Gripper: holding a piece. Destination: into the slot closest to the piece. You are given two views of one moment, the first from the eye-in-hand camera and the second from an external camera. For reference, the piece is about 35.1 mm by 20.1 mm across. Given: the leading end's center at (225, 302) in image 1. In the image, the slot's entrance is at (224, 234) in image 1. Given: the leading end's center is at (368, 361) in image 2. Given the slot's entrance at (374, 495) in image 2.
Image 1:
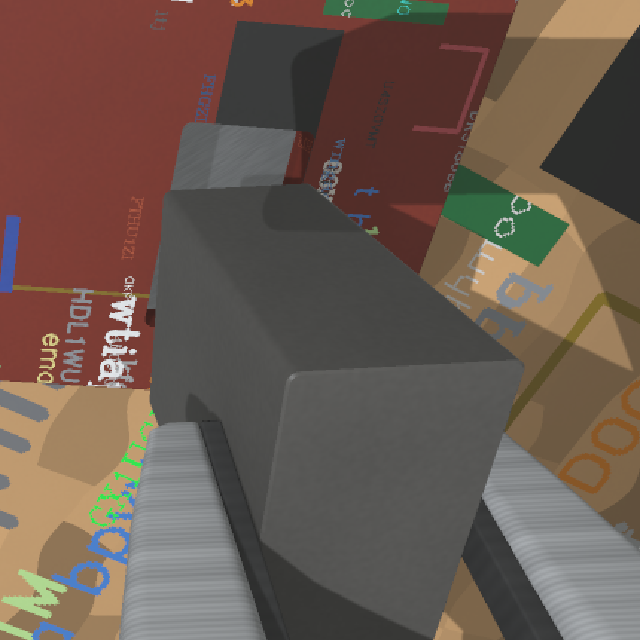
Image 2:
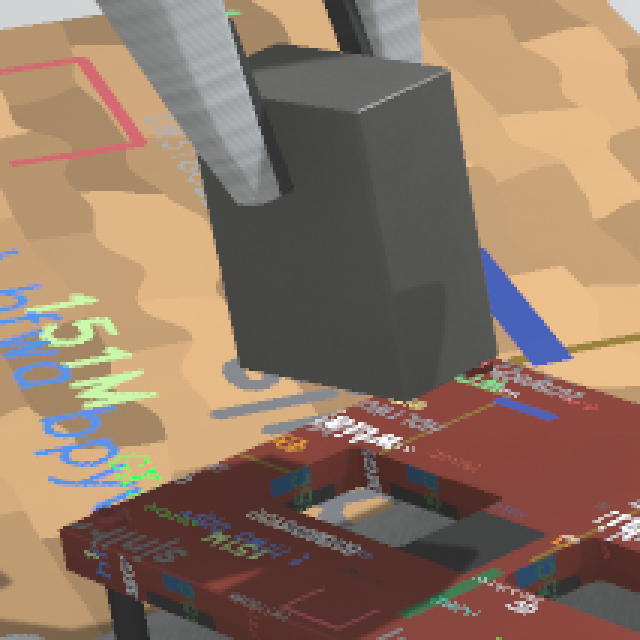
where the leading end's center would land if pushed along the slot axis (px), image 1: (191, 250)

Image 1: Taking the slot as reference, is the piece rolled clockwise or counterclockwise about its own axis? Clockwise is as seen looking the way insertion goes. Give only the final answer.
counterclockwise

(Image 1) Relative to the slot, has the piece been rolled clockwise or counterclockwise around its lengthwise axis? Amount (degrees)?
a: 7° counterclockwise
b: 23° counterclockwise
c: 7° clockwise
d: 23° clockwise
a
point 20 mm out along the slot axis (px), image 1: (266, 287)
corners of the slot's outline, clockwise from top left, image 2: (245, 491), (354, 445), (506, 499), (396, 548)
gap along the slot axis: 19.1 mm
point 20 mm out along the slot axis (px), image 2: (354, 371)

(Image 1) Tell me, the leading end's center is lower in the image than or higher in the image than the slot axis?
lower

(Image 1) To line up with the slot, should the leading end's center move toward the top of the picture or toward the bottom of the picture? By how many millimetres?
2.7 mm up
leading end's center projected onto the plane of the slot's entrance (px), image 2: (387, 479)

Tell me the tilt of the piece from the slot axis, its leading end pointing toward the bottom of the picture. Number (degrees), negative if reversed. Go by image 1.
-1
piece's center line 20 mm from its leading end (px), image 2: (345, 234)
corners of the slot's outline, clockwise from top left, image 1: (183, 121), (316, 132), (260, 333), (143, 326)
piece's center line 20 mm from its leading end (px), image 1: (275, 380)

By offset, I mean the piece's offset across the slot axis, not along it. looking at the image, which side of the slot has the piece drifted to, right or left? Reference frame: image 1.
left

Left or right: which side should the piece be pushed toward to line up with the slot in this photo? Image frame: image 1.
right

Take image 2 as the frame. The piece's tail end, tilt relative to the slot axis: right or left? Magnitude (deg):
1° left
